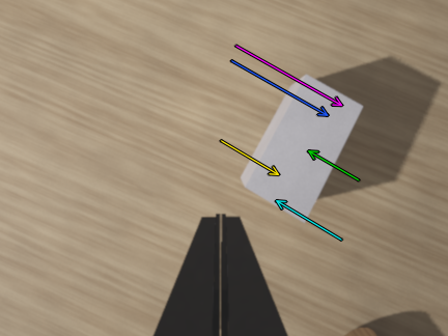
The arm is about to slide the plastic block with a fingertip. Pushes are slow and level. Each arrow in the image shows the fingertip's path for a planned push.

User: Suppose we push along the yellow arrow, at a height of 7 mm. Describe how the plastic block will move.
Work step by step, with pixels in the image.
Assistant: The push goes from (221, 140) to (278, 174).
In the image, it goes mostly right.
The center of mass is at (296, 144). Projected to the push's height, it's at (291, 144).
The push's line passes below the center of mass.
Pushing right, below the center of mass, turns it counterclockwise.
Answer: It slides, and turns counterclockwise by about 45° (seen from above).
